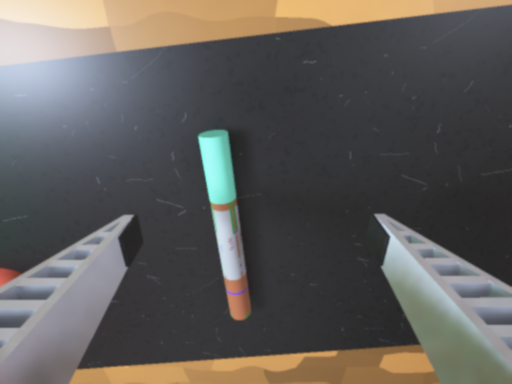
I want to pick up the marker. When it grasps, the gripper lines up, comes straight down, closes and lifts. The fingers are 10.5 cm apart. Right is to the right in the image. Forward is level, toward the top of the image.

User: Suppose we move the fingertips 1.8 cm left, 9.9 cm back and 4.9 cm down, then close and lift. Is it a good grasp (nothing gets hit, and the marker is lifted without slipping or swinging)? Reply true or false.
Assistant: true

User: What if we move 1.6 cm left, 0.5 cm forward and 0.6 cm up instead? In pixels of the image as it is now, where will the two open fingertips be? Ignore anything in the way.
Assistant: (96, 226) and (337, 225)

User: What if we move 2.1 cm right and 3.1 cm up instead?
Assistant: (167, 277) and (454, 275)

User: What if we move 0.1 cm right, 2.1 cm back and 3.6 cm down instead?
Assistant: (170, 224) and (341, 223)
